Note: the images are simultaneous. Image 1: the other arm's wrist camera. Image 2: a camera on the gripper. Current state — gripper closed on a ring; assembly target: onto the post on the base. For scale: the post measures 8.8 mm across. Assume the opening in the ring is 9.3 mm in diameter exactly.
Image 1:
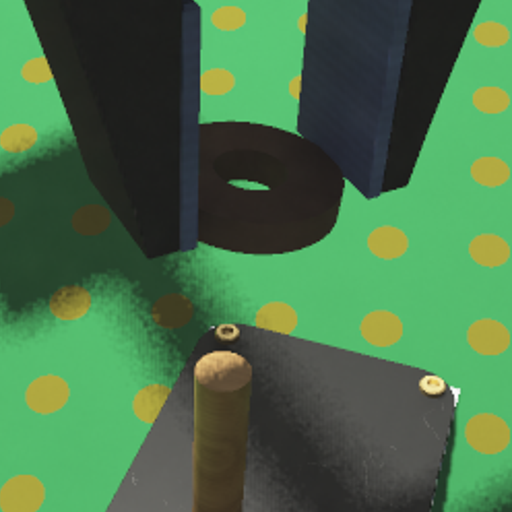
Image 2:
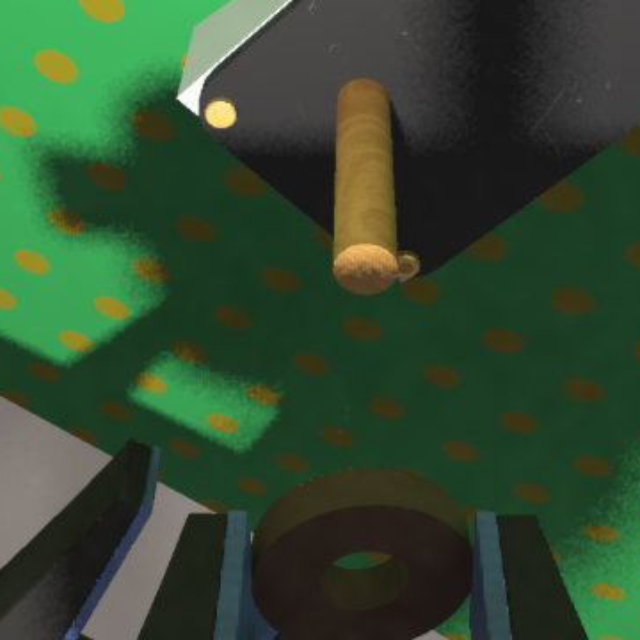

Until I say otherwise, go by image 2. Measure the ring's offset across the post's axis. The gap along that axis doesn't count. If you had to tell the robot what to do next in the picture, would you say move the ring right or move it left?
I'd say move it right.
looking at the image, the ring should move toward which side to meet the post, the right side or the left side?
the right side
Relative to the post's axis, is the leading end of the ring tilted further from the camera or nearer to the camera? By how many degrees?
0°
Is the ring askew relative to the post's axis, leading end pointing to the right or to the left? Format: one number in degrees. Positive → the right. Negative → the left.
-5
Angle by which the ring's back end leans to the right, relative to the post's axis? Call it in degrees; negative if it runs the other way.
+5
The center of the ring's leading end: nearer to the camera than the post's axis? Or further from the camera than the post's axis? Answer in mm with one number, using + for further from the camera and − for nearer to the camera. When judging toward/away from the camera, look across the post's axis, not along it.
+5.7
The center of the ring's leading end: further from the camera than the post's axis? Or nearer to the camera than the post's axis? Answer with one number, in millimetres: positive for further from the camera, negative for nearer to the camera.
+5.7
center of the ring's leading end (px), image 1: [246, 200]
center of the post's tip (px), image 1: [223, 371]
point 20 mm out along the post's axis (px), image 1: [227, 269]
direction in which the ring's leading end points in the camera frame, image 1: [-0.15, 0.75, 0.65]
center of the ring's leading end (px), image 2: [360, 540]
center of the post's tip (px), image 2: [365, 269]
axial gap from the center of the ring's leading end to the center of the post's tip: 35.6 mm
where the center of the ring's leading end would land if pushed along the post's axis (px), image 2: [358, 302]
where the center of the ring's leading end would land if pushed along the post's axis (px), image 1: [235, 397]
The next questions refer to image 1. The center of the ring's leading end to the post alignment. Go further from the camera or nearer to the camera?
further
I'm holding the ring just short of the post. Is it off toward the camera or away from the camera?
It's off toward the camera.
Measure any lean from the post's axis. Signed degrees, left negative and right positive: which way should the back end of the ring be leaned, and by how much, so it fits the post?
-5°
